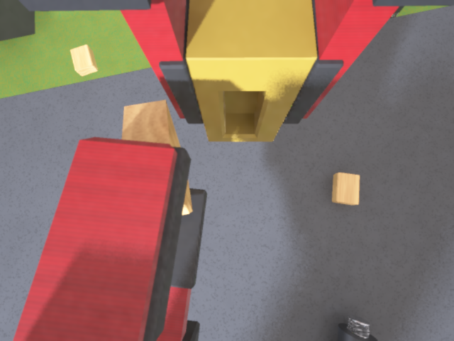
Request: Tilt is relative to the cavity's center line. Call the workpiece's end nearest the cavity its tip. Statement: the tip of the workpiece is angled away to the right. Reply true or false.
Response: false
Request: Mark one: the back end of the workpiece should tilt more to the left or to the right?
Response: left
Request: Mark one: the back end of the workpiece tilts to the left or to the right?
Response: right
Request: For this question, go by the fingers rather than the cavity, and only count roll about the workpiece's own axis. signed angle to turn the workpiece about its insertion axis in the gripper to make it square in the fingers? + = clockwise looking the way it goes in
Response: -2.5°
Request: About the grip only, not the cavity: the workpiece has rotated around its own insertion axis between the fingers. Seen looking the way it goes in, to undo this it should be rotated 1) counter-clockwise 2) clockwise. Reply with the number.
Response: 1
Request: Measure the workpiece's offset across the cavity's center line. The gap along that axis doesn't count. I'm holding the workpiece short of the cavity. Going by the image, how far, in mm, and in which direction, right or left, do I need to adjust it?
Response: 25 mm, right
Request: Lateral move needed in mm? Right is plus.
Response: 25 mm
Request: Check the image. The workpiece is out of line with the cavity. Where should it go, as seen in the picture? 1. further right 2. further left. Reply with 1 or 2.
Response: 1
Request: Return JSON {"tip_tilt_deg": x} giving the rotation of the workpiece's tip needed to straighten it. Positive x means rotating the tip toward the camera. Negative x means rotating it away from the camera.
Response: {"tip_tilt_deg": 22.6}
